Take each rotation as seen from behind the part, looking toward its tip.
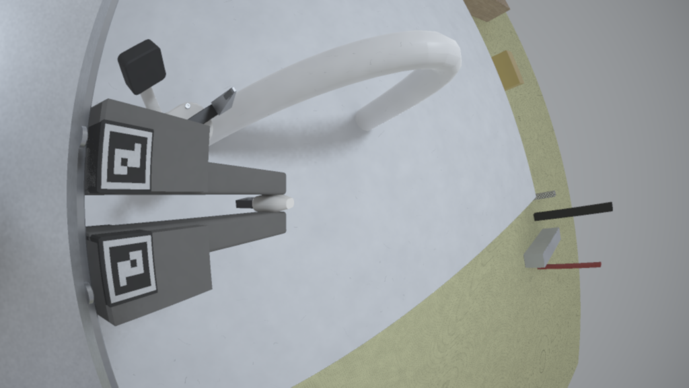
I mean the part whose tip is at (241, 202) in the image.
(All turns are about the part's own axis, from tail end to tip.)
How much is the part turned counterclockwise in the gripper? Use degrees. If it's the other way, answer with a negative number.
8
